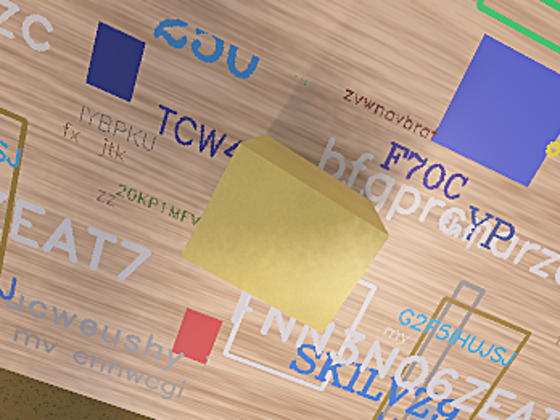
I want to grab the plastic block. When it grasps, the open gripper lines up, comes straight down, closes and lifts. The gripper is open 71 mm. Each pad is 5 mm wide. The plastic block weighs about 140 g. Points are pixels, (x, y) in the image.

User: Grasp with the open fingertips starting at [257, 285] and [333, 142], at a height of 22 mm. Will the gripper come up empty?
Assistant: No
